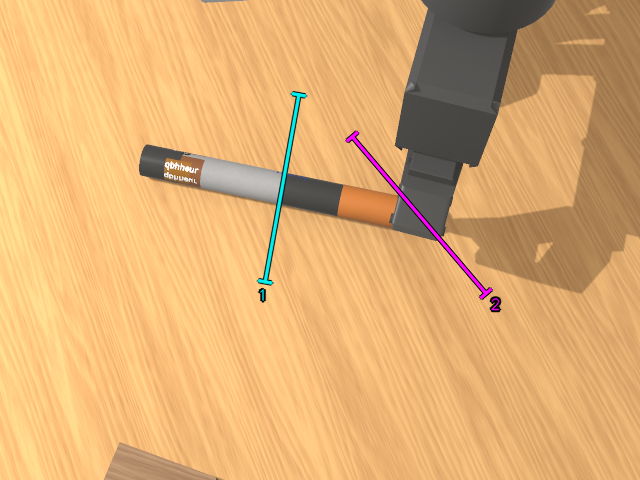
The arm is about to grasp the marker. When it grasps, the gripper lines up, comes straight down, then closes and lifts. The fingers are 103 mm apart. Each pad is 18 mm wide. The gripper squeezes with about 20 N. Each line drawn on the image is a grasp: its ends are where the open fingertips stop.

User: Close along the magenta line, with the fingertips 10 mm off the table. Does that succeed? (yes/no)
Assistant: no
